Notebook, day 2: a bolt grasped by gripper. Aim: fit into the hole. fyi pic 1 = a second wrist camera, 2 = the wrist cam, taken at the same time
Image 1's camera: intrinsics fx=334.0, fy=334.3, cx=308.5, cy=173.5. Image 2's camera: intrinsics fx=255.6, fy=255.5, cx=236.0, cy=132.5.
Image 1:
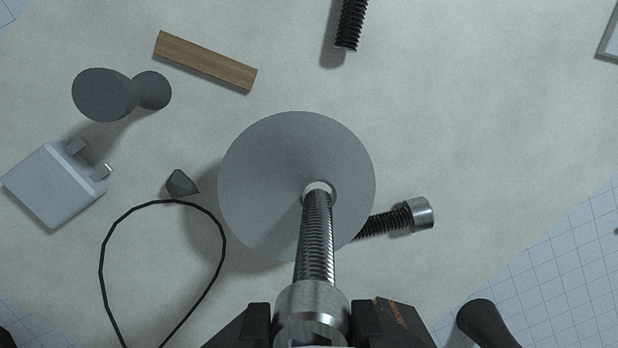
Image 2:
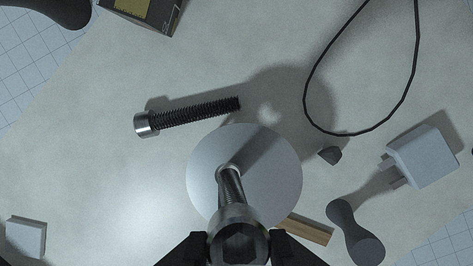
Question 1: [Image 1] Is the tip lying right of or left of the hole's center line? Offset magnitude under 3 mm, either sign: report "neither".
neither
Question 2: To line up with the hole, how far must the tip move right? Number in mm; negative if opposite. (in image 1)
0.6
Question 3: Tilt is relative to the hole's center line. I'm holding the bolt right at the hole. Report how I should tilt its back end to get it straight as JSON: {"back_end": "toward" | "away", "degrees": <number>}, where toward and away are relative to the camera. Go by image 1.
{"back_end": "toward", "degrees": 3.5}
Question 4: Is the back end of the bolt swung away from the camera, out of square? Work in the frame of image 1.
Yes
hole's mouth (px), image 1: (318, 196)
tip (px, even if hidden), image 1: (317, 200)
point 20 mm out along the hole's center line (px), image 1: (321, 210)
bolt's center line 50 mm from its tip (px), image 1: (315, 253)
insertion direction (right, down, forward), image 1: [-0.07, -0.27, 0.96]
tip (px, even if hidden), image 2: (228, 177)
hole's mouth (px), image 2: (228, 175)
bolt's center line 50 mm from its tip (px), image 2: (232, 202)
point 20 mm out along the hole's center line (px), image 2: (226, 186)
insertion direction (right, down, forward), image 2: [0.05, -0.19, 0.98]
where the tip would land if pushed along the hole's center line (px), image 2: (229, 175)
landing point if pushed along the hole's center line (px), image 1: (317, 197)
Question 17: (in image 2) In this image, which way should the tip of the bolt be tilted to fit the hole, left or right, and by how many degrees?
Right, 5.5 degrees
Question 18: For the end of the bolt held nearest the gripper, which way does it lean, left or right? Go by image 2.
right
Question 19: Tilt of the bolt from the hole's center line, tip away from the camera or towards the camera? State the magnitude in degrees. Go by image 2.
away, 6.7°
